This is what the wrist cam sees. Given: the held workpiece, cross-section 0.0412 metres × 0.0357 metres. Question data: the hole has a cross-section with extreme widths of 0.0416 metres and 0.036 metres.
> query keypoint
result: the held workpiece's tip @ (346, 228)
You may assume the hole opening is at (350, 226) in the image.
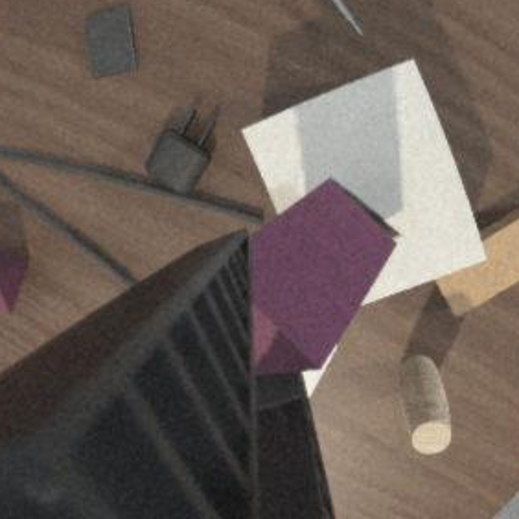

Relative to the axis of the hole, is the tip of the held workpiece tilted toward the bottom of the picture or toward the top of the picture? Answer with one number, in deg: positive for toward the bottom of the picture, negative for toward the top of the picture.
-9

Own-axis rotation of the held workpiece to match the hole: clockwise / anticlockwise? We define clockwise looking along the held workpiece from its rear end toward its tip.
Anticlockwise

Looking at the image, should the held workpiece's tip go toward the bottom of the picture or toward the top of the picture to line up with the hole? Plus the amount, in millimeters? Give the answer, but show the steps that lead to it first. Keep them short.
Tip at (346, 228), hole at (350, 226)
Gap along the axis ≈ 7.1 mm
Pushed straight in, it lands at (347, 225)
Its miss has a component of 1.6 px toward the top of the picture
Scale that way ≈ 2.14 px/mm
Offset = 1.6 / 2.14 = 0.7 mm
Answer: Down, 0.7 mm

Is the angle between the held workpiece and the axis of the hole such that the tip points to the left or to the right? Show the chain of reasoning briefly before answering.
Tip at (346, 228)
50 mm back along its center line: (306, 271)
If it were straight, that would be at (346, 255)
The difference has a component of 38.6 px to the left
At about 2.8 px/mm, that's 38.6 / 2.8 = 13.8 mm
Its rear end leans asin(13.8 / 50) = 16° that way, so its tip points to the right
Answer: Right

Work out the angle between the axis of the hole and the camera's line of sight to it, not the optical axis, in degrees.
11 deg

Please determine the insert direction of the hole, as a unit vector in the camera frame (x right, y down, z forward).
[0.20, -0.30, 0.93]

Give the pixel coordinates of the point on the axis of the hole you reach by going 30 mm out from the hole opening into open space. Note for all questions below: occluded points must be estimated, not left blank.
(350, 241)
